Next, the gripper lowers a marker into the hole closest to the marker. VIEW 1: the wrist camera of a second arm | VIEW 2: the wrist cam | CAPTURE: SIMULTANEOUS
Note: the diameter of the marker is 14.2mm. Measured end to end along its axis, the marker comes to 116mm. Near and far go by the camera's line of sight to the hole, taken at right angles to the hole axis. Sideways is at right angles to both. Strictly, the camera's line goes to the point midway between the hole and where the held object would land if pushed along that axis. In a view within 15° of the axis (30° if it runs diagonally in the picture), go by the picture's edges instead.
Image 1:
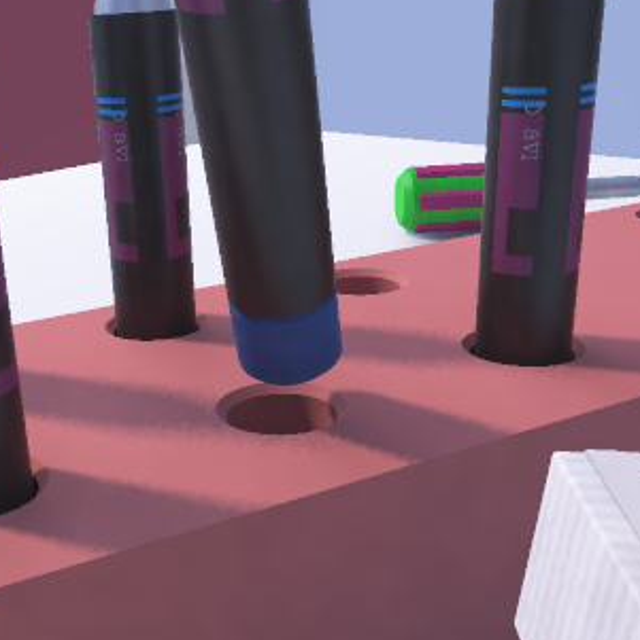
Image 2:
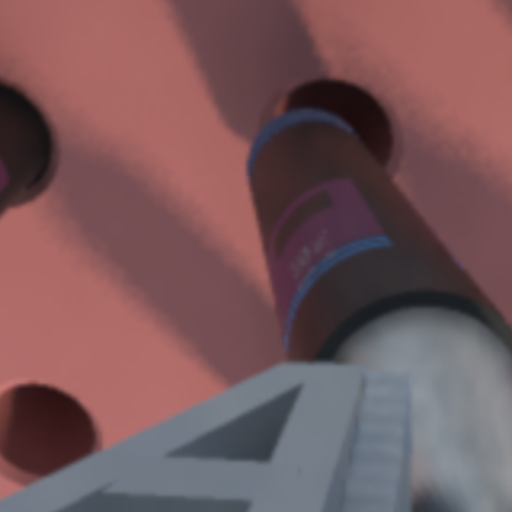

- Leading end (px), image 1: [290, 357]
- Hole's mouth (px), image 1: [281, 406]
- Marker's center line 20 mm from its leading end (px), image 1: [273, 231]
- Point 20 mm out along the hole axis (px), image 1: [277, 266]
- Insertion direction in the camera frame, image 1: [0.06, 0.93, 0.37]
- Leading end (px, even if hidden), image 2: [306, 167]
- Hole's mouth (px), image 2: [330, 142]
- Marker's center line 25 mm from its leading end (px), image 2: [324, 206]
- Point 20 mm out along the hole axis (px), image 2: [308, 204]
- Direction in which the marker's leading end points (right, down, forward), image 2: [-0.16, -0.24, 0.96]
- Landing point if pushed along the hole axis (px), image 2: [313, 148]
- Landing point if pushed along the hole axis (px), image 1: [291, 401]
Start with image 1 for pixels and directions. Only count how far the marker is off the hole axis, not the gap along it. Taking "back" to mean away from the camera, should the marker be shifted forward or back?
forward
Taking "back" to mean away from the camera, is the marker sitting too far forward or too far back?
too far back
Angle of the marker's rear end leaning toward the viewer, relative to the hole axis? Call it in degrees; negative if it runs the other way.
16
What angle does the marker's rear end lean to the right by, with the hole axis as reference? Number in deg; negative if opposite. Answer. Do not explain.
-5
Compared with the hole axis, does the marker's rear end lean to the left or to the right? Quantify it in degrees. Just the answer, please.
5° left
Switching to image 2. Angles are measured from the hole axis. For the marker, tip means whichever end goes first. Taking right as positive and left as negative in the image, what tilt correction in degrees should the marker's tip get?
8°
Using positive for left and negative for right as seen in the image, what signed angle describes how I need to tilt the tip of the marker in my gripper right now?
-8°
